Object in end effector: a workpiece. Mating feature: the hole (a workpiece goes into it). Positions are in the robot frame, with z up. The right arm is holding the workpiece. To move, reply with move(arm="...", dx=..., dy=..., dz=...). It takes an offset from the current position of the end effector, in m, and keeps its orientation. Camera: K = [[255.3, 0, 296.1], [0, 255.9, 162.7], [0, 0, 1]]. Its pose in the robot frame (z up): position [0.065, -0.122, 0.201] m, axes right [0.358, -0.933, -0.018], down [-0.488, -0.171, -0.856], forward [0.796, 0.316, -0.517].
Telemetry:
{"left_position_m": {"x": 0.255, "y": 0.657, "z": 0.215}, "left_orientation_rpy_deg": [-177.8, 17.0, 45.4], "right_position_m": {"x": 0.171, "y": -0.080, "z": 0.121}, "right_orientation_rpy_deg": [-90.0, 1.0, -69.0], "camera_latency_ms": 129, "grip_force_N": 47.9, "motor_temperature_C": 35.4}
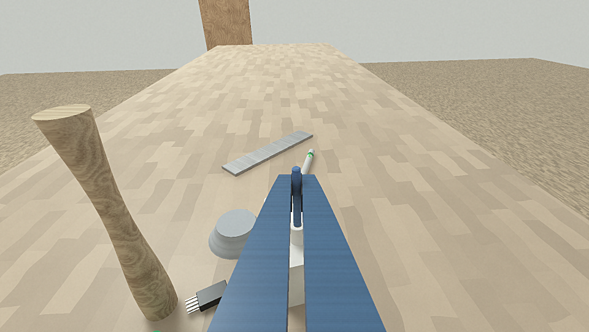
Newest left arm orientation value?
[-177.8, 17.0, 45.4]
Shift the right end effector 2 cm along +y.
move(arm="right", dx=0.000, dy=0.020, dz=0.000)
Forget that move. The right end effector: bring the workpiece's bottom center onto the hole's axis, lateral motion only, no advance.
move(arm="right", dx=0.007, dy=0.003, dz=0.000)
